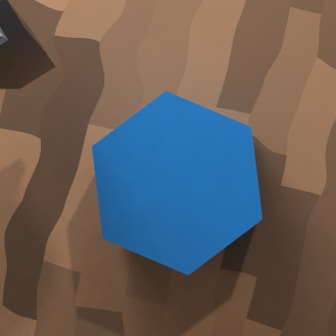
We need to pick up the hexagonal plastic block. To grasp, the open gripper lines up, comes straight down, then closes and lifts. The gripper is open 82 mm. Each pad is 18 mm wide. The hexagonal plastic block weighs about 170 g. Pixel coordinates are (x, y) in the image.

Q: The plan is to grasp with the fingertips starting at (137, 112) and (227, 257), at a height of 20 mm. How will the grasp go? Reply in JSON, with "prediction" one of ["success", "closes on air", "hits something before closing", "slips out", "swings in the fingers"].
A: {"prediction": "success"}
